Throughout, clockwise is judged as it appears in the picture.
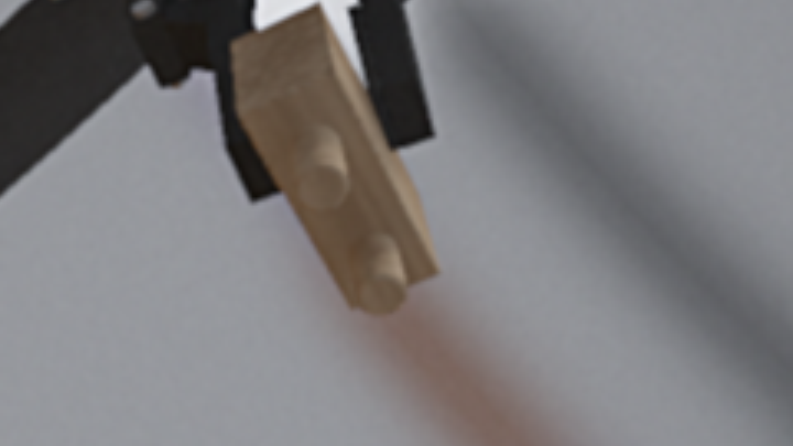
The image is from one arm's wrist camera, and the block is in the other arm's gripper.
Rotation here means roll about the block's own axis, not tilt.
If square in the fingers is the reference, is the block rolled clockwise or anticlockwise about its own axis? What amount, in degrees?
anticlockwise, 5°
